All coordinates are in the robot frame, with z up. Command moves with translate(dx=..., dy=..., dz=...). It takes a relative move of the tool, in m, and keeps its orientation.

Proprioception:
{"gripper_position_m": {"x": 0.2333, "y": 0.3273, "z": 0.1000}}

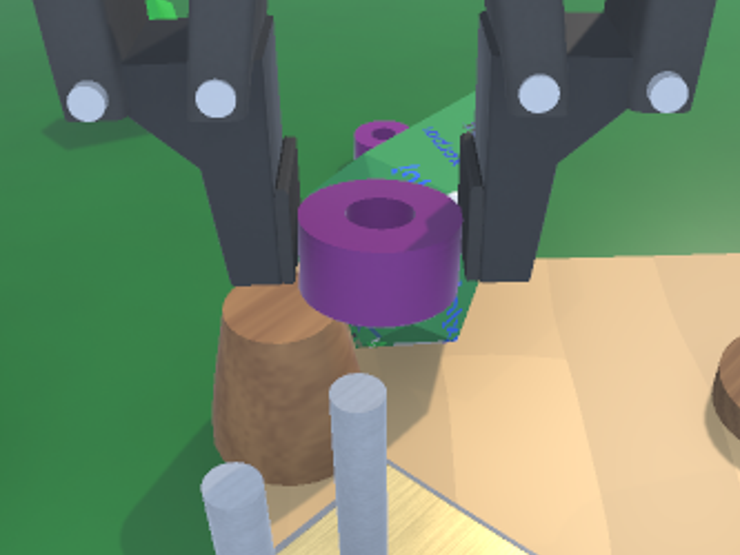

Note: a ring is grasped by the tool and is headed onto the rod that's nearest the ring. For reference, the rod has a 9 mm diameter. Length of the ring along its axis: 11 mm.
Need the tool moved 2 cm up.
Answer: translate(dx=0.0000, dy=0.0000, dz=0.0200)
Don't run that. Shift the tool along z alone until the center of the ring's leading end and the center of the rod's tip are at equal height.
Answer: translate(dx=0.0000, dy=0.0000, dz=-0.0232)
